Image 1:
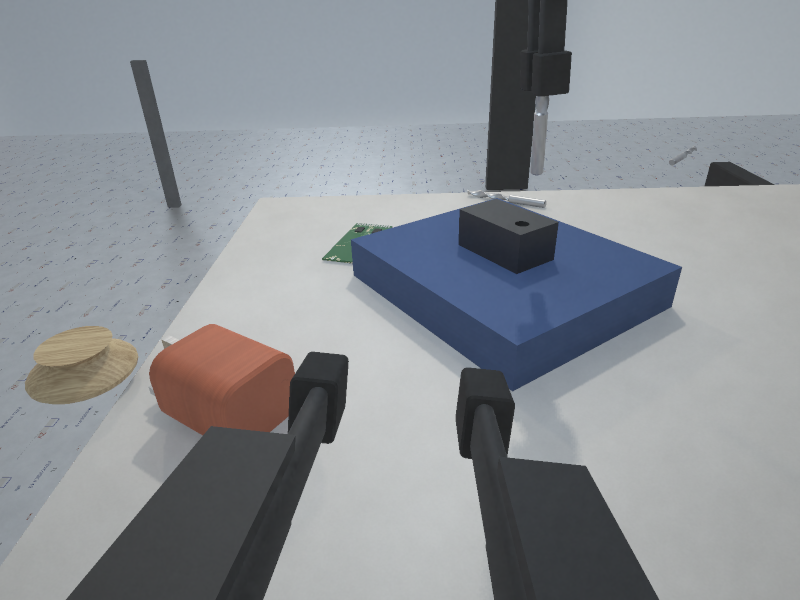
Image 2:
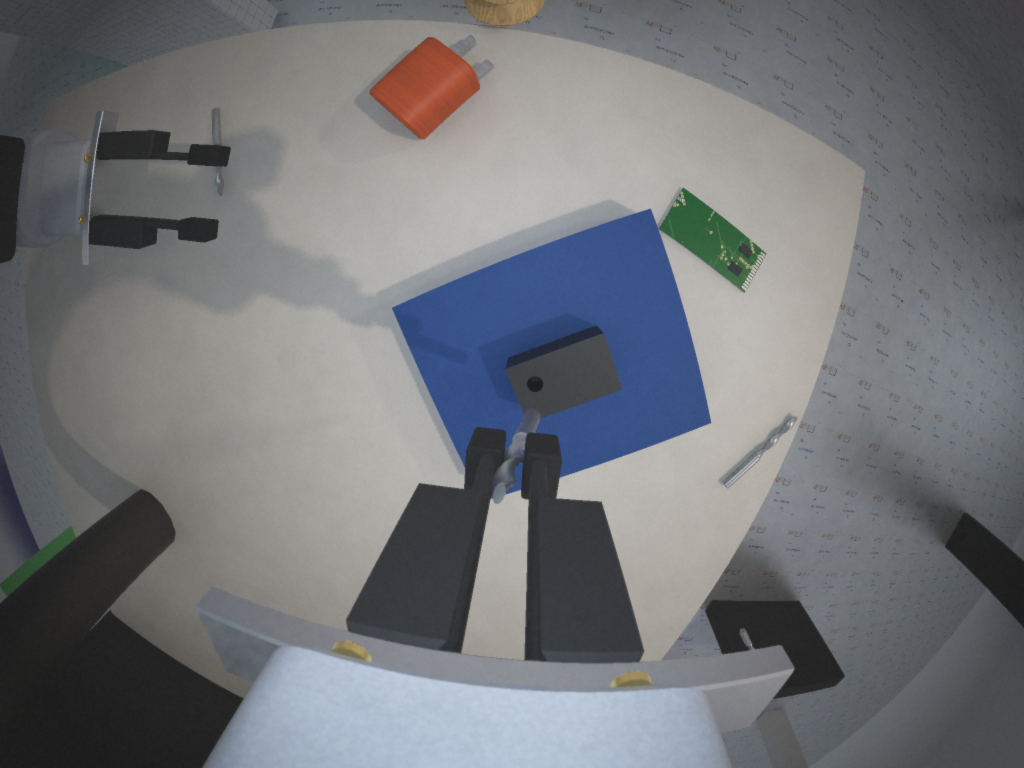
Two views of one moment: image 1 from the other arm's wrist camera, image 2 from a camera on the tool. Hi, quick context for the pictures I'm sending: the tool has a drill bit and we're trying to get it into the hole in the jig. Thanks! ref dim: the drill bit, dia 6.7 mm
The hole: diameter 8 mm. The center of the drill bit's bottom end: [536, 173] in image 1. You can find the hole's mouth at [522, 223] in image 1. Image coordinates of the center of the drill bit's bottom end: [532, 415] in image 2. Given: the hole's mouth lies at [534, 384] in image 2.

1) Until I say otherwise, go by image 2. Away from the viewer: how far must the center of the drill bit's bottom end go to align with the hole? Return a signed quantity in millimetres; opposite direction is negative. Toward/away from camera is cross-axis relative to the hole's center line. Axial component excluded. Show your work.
Image 2: leading end at [532, 415], hole at [534, 384]
Image 1: leading end at [536, 173], hole at [522, 223]
Let g be the gap along the axis, d the offset away from image 2's camera, and s the offset to the right in image 2
s ≈ -1.0 mm
In image 2 it looks 13.2 mm out along the axis: 0.29 g + 0.96 d + 0.01 s = 13.2
In image 1 it looks 26.7 mm out along the axis: 0.93 g + 0.17 d + 0.33 s = 26.7
Solving: g = 28.1 mm, d = 5.3 mm
Answer: -5.3

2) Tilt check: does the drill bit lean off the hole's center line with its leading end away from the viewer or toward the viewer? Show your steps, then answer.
Leading end at [532, 415]
50 mm back along its center line: [512, 461]
If it were straight, that would be at [531, 475]
The difference has a component of 12.7 px toward the viewer
At about 2.85 px/mm, that's 12.7 / 2.85 = 4.5 mm
Its back end leans asin(4.5 / 50) = 5° that way, so its leading end points away from the viewer
Answer: away

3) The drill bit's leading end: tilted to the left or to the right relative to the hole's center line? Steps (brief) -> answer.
Leading end at [532, 415]
50 mm back along its center line: [512, 461]
If it were straight, that would be at [531, 475]
The difference has a component of 18.8 px to the left
At about 3.28 px/mm, that's 18.8 / 3.28 = 5.7 mm
Its back end leans asin(5.7 / 50) = 7° that way, so its leading end points to the right
Answer: right
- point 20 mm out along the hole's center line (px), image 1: [525, 188]
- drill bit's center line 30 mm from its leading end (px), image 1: [541, 116]
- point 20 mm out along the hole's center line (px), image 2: [535, 397]
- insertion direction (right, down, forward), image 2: [0.05, -0.29, 0.95]
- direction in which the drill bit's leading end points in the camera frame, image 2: [0.17, -0.21, 0.96]
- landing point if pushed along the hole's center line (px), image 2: [532, 394]
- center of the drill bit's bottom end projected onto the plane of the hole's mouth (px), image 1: [531, 223]

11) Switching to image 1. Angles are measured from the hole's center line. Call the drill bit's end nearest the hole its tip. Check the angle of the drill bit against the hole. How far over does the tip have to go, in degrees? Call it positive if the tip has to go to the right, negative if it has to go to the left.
-2°

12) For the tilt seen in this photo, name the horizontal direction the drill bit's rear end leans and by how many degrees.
Left, 2°

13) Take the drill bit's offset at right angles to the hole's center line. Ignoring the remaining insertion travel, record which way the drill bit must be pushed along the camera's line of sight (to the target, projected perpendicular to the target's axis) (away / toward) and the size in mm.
Toward, 1.5 mm
